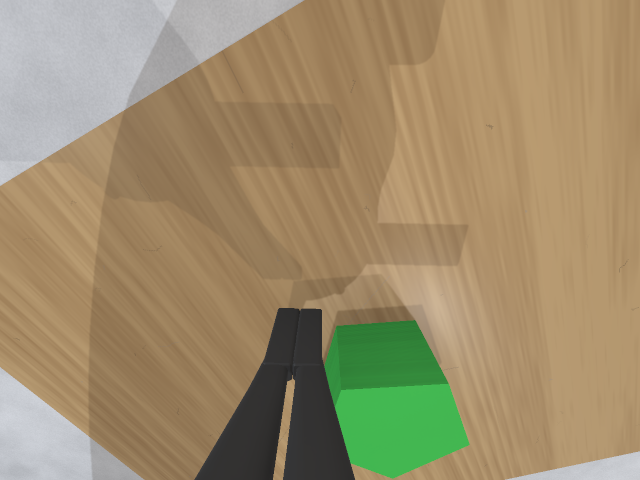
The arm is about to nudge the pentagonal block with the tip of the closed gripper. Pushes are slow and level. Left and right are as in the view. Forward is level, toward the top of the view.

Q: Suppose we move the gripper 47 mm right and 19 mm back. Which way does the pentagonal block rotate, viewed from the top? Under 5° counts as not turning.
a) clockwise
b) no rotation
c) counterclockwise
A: a

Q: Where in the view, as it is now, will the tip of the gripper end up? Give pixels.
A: [406, 349]

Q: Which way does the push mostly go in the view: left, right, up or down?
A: right

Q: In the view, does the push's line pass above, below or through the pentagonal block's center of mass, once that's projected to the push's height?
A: Above it

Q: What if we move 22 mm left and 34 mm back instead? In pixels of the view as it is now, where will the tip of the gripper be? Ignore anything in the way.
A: [255, 373]

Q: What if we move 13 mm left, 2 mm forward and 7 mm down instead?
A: [271, 300]
